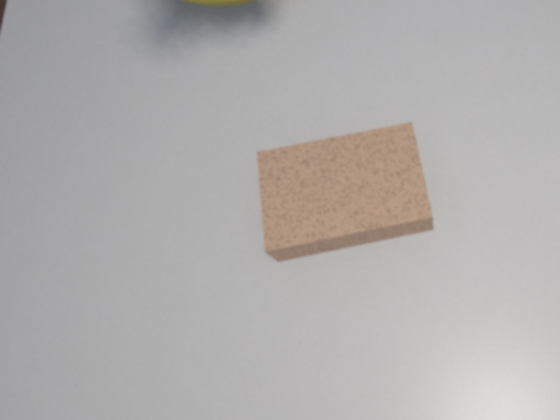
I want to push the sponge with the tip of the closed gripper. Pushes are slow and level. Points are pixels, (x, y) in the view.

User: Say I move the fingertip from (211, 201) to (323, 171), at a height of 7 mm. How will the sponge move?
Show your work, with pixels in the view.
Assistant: In the view, it goes mostly right.
The center of mass is at (345, 191). Projected to the push's height, it's at (347, 195).
The push's line passes above the center of mass.
Pushing right, above the center of mass, turns it clockwise.
Answer: It slides, and turns clockwise by about 25° (seen from above).
